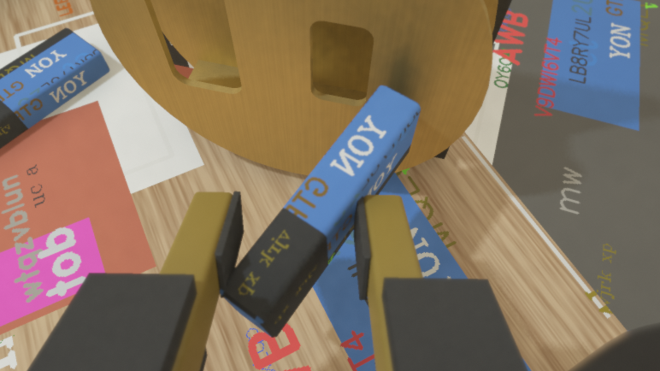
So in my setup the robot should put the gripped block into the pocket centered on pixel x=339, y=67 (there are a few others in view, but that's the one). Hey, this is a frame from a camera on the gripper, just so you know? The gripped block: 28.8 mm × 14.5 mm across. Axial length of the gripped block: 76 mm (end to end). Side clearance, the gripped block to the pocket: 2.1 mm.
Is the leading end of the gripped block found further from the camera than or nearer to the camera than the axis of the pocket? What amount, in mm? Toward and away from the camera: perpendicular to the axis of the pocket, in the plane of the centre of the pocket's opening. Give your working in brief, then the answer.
Tip at (396, 119), pocket at (339, 67)
Gap along the axis ≈ 4.9 mm
Pushed straight in, it lands at (398, 108)
Its miss has a component of 25.2 px further from the camera
Scale that way ≈ 2.18 px/mm
Offset = 25.2 / 2.18 = 11.6 mm
Answer: further, 11.6 mm

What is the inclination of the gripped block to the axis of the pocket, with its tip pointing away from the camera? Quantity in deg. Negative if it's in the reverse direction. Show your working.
If it were straight, the gripped block would be seen about 51° from end-on
It's seen about 58° from end-on
Its tail end leans 58 - 51 = 7° further from the camera, so its tip points nearer to the camera
Answer: -7

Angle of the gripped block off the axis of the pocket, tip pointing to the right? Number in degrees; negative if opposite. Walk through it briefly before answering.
Tip at (396, 119)
50 mm back along its center line: (305, 241)
If it were straight, that would be at (365, 261)
The difference has a component of 63.6 px to the left
At about 3.6 px/mm, that's 63.6 / 3.6 = 17.7 mm
Its tail end leans asin(17.7 / 50) = 21° that way, so its tip points to the right
Answer: 21

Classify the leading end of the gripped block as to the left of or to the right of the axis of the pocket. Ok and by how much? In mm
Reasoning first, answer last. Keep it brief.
Tip at (396, 119), pocket at (339, 67)
Gap along the axis ≈ 4.9 mm
Pushed straight in, it lands at (398, 108)
Its miss has a component of 67.4 px to the right
Scale that way ≈ 3.16 px/mm
Offset = 67.4 / 3.16 = 21.3 mm
Answer: right, 21.3 mm

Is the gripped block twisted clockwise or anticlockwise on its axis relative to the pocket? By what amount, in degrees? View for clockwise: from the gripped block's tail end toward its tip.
0°

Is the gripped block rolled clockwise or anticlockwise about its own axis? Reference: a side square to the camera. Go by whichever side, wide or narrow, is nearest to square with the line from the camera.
anticlockwise
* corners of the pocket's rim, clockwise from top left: (309, 18), (375, 30), (364, 108), (311, 97)
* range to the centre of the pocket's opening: 14.9 cm
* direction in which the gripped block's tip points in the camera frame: [0.58, -0.75, 0.33]
